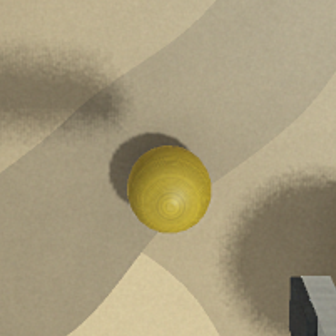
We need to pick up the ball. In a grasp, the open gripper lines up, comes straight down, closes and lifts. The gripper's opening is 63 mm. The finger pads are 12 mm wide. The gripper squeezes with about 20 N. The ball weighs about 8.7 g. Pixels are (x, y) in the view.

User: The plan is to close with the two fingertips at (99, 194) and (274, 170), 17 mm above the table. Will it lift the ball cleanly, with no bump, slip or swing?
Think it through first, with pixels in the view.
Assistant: Way in: clear.
The fingers overlap it by 13 mm from their tips.
Width at the pads: 29 mm
Once gripped, the pads press on it about 10° from head-on.
Weight: about 8.7 g
Center of mass: (169, 188), 2 mm horizontally from the middle of where it's gripped
The pads can hold that.
Answer: Yes
